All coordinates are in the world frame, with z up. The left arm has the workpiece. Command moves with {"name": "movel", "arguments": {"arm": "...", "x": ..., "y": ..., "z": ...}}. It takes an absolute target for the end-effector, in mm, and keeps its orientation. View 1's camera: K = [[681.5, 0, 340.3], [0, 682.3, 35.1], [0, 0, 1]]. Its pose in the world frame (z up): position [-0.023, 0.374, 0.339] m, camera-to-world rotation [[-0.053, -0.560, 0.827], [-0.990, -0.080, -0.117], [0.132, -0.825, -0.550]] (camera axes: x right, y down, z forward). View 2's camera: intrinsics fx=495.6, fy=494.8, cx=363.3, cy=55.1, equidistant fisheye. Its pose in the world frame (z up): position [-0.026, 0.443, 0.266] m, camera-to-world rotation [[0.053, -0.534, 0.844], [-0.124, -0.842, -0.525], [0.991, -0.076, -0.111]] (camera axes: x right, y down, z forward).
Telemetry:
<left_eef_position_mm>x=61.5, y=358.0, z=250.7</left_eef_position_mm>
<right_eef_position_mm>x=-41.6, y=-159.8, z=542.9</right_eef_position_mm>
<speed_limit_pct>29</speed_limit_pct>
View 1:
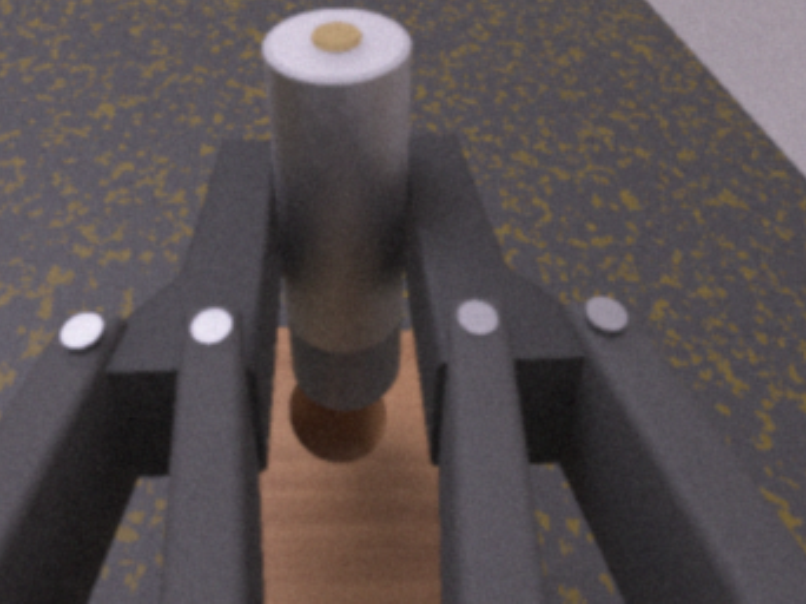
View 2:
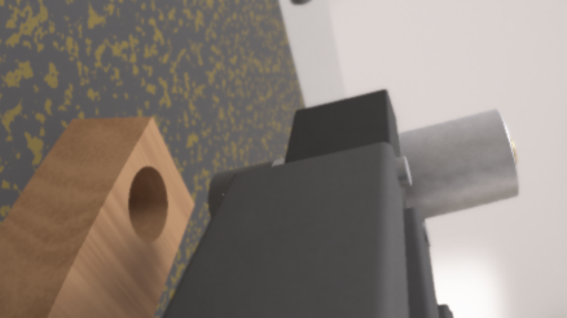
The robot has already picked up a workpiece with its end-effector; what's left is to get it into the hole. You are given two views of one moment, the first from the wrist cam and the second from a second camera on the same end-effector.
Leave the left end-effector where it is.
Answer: {"name": "movel", "arguments": {"arm": "left", "x": 61.5, "y": 358.0, "z": 250.7}}
